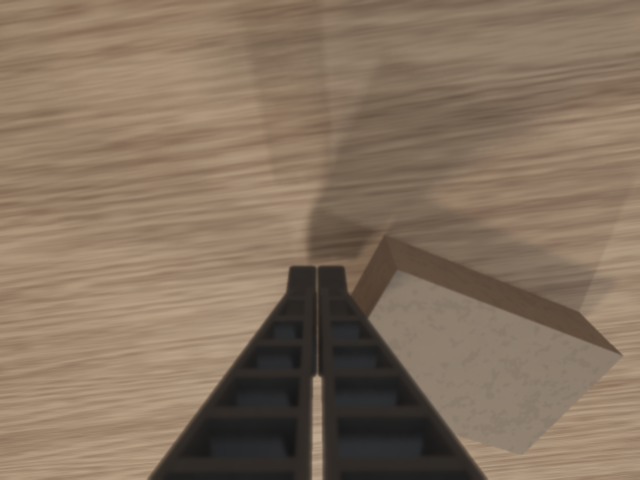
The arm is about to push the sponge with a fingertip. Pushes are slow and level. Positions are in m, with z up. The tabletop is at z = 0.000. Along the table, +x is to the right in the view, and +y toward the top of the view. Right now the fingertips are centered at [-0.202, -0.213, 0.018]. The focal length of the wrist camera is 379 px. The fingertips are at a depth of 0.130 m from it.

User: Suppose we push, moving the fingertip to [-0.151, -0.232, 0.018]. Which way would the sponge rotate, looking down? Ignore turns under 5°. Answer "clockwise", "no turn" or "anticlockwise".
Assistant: clockwise
